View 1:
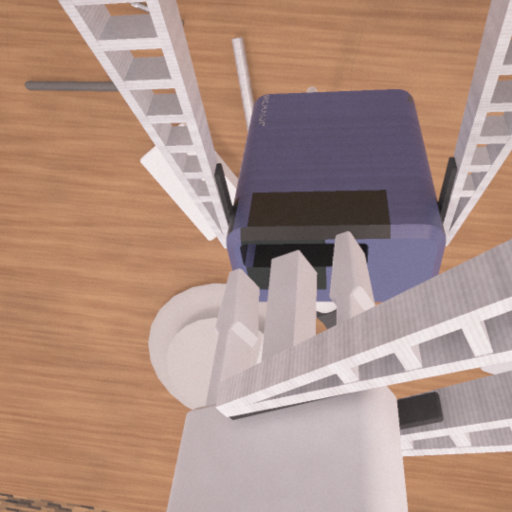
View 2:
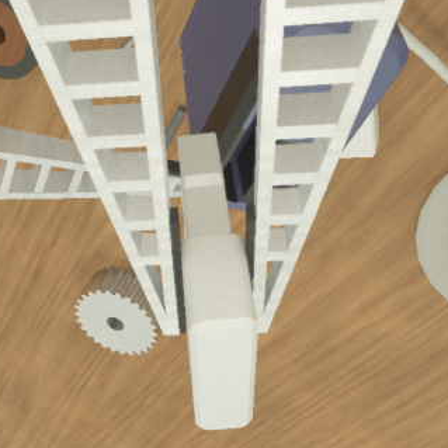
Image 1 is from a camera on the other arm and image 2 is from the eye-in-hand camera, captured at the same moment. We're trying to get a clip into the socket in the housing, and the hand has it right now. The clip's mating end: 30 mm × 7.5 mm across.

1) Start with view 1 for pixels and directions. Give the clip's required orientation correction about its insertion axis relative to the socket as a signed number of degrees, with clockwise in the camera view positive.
25°
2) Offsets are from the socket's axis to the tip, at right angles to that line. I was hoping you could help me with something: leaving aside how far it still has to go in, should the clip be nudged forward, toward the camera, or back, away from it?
back
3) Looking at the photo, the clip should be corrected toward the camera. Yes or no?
No
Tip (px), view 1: [294, 264]
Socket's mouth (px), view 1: [304, 255]
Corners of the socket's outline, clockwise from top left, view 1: [238, 244], [368, 242], [367, 266], [243, 267]
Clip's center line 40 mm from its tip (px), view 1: [281, 476]
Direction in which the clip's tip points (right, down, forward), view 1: [0.05, -0.74, 0.67]
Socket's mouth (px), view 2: [253, 152]
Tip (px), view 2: [198, 186]
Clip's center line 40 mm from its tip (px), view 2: [219, 344]
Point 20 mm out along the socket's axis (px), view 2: [264, 214]
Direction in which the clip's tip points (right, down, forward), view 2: [-0.04, -0.81, 0.59]
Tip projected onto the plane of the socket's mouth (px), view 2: [192, 137]
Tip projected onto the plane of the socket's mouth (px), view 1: [298, 210]
